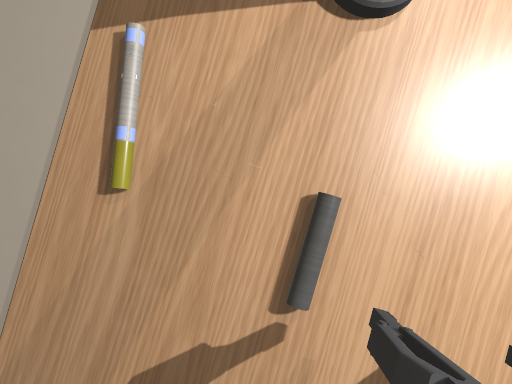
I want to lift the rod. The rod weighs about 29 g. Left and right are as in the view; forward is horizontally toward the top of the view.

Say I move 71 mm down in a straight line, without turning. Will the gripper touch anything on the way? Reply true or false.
true
